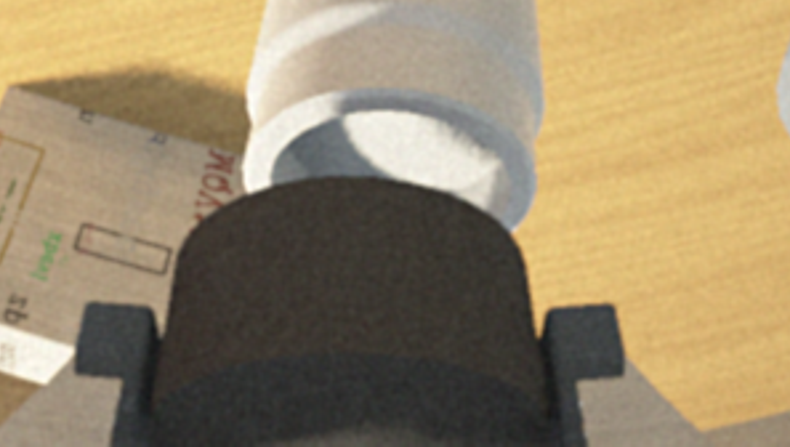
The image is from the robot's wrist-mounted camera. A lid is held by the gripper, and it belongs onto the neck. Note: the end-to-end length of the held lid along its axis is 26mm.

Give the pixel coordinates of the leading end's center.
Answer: (350, 289)

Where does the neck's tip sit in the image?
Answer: (389, 193)

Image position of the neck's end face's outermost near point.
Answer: (399, 97)

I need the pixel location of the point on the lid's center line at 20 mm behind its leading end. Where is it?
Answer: (349, 412)

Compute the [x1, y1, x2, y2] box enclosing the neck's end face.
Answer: [249, 96, 531, 270]

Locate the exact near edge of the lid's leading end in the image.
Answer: (357, 173)

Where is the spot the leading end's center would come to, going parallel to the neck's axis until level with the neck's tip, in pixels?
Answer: (362, 177)

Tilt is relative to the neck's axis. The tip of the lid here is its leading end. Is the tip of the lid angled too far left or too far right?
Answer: Too far left

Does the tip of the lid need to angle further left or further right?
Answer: Further right

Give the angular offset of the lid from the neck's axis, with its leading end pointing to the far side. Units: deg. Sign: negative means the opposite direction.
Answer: 4

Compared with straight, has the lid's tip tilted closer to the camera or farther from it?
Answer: Farther from the camera.

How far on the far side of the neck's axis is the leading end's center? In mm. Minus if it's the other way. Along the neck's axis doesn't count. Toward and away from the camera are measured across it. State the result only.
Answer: -3.3

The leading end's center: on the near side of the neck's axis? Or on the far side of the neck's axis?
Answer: Near side

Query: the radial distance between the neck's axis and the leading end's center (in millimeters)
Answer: 5.5 mm
